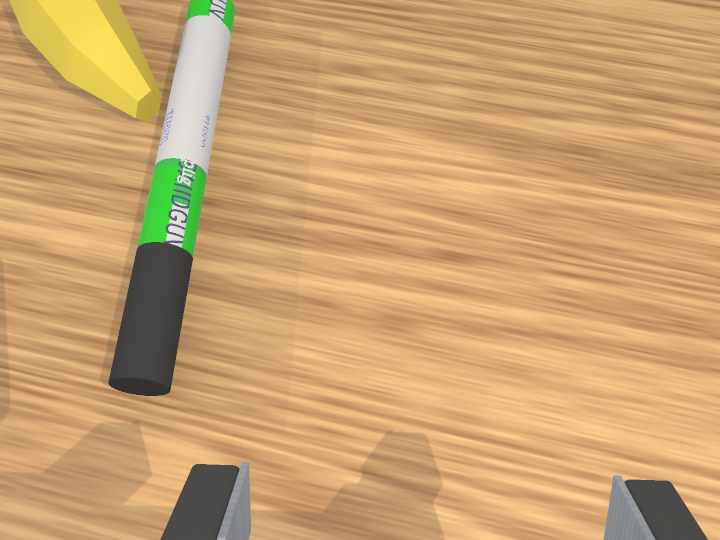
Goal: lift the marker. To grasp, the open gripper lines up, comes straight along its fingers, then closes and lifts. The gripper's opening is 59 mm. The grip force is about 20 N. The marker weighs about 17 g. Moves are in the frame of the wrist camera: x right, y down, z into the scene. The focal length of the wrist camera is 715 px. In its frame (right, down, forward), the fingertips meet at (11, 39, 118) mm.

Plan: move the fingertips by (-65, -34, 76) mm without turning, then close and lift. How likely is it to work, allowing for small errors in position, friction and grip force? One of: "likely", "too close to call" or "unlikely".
too close to call

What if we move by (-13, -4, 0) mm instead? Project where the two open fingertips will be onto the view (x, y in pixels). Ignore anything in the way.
(171, 473) and (528, 486)

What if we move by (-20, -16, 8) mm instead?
(145, 391) and (478, 403)

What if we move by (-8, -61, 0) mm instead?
(205, 130) and (561, 139)
